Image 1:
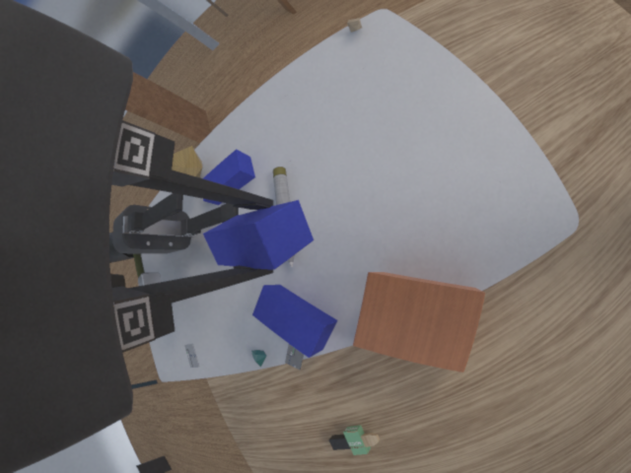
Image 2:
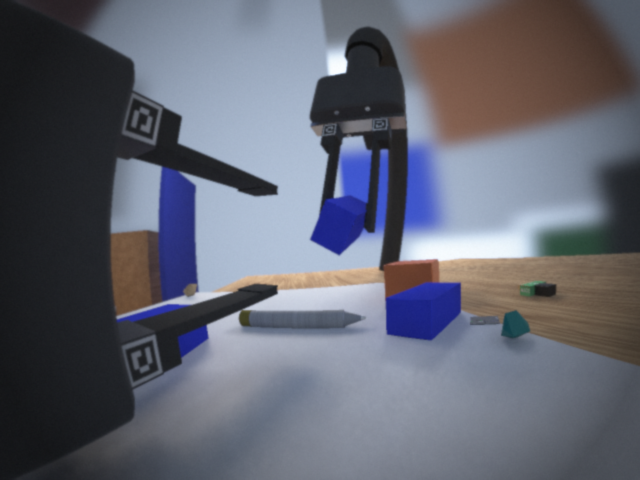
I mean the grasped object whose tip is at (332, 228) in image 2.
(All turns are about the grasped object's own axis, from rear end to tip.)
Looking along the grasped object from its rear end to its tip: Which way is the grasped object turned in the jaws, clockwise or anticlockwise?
Anticlockwise
